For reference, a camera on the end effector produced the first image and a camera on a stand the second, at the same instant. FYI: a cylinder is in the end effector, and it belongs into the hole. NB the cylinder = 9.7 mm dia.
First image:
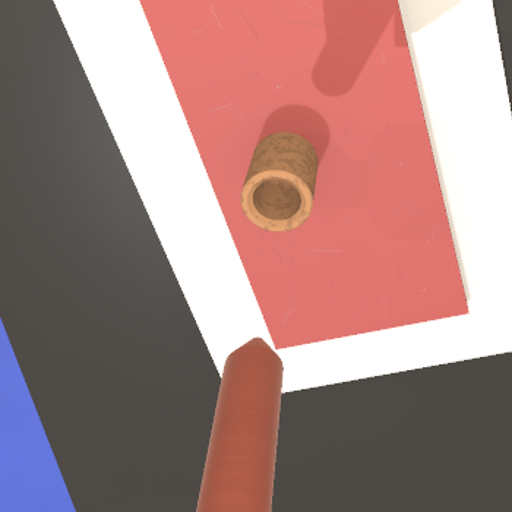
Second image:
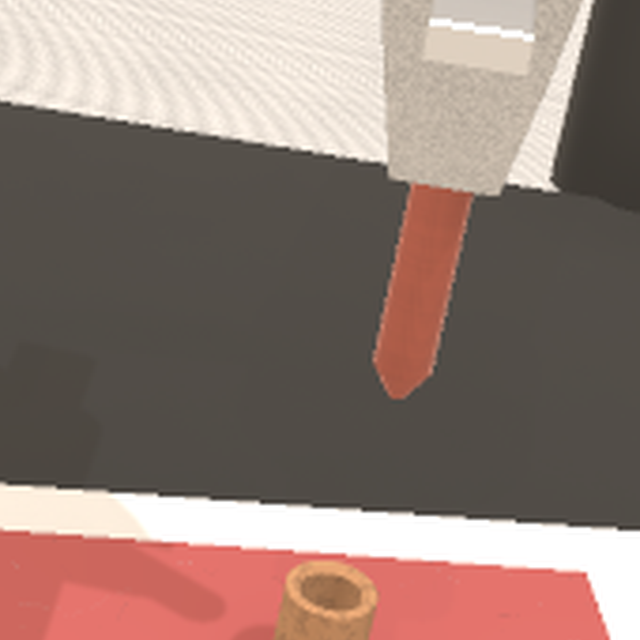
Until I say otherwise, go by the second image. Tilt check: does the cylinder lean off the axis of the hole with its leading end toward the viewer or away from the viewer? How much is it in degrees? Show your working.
Leading end at (395,395)
30 mm back along its center line: (432,234)
If it were straight, that would be at (431,238)
The difference has a component of 3.7 px away from the viewer
At about 2.94 px/mm, that's 3.7 / 2.94 = 1.3 mm
Its tail end leans asin(1.3 / 30) = 2° that way, so its leading end points toward the viewer
So: 2° toward
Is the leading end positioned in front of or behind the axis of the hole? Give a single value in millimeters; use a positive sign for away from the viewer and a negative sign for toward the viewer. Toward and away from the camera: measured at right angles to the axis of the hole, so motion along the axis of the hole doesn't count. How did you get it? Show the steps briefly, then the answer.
The second image: leading end at (395,395), hole at (332,587)
The first image: leading end at (257,342), hole at (276,202)
Let g be the gap along the axis, d the offset away from the second image's camera, and s the offset to the right in the second image
s ≈ 3.3 mm
In the second image it looks 32.9 mm out along the axis: 0.81 g + 0.59 d = 32.9
In the first image it looks 2.0 mm across the axis (right is positive): 0.98 d + 0.2 s = 2.0
Solving: g = 39.6 mm, d = 1.4 mm
So: 1.4
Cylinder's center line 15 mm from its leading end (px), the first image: (247,413)
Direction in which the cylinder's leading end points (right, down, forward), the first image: [-0.04, -0.42, 0.91]
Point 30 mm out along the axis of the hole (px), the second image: (364,444)
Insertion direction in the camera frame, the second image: [-0.13, 0.85, 0.50]
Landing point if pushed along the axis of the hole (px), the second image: (352,587)
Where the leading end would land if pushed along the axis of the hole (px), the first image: (282,215)
